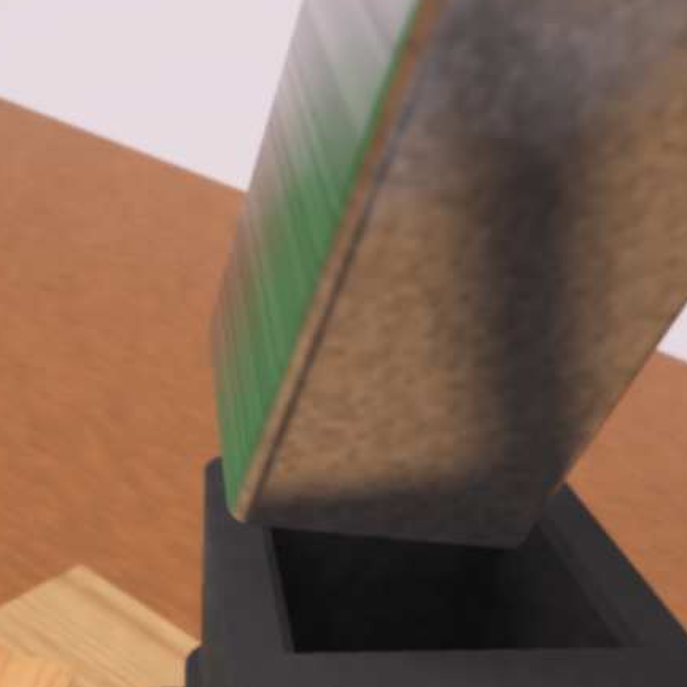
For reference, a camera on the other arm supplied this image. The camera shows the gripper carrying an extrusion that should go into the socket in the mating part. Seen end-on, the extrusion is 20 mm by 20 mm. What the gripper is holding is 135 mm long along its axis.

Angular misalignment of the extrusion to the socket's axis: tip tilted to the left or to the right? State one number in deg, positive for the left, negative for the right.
15.5
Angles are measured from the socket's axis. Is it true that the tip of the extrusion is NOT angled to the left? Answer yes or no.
no
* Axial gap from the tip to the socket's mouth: 10 mm
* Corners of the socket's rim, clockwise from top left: (262, 478), (511, 476), (626, 639), (295, 644)
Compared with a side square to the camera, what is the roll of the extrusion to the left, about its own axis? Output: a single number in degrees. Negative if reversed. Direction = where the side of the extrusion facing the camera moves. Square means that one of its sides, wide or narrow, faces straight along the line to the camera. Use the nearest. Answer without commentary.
-27.1
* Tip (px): (354, 423)
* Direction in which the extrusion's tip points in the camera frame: [-0.22, 0.74, 0.64]
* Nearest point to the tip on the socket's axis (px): (434, 429)
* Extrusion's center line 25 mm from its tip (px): (503, 96)
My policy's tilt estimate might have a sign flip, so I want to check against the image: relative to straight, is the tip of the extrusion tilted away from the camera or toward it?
The tip is tilted away from the camera.
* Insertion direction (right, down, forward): [-0.02, 0.92, 0.38]
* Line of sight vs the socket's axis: 57.9°
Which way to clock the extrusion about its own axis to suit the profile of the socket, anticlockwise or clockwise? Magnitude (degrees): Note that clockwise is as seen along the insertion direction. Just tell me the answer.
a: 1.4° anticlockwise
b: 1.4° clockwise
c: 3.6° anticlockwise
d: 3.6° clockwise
d
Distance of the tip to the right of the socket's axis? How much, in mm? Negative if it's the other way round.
-5
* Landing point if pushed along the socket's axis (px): (344, 542)
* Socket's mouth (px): (419, 548)
